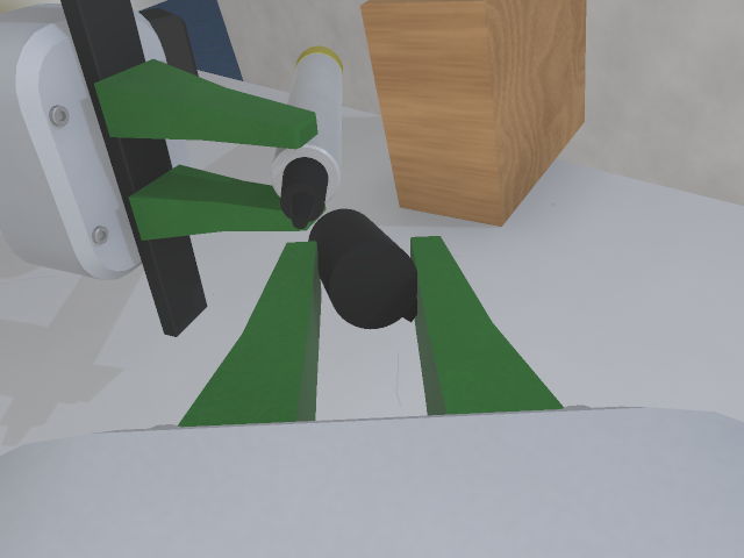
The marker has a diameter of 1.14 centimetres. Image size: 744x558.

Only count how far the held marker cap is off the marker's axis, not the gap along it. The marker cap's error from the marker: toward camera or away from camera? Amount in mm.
Toward camera, 3.5 mm.
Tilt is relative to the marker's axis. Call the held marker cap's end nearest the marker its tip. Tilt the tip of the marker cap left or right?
Right
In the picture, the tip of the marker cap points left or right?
left
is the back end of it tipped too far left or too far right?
right
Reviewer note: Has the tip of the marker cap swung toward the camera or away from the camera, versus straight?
The tip has swung 18.3° away from the camera.
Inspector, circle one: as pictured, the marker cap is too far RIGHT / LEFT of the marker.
Right
